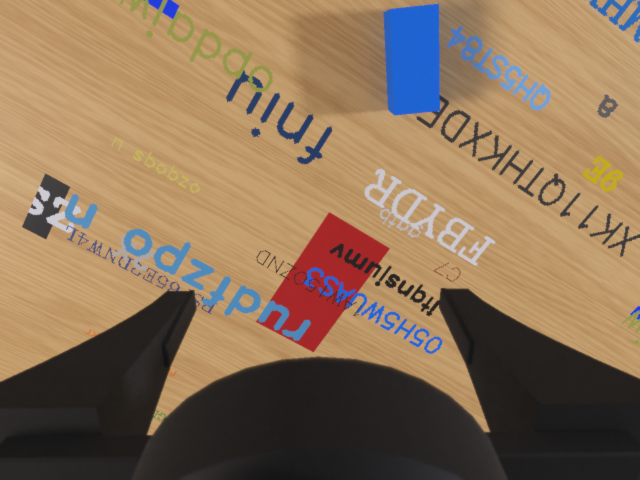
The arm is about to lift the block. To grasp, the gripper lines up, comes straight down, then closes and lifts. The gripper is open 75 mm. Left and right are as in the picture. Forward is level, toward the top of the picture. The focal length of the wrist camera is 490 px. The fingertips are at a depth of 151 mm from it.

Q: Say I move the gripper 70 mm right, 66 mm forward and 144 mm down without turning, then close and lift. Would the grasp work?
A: Yes.

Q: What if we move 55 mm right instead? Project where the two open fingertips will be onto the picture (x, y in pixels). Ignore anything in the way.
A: (373, 298) and (615, 297)

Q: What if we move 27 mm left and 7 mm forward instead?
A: (104, 279) and (352, 278)
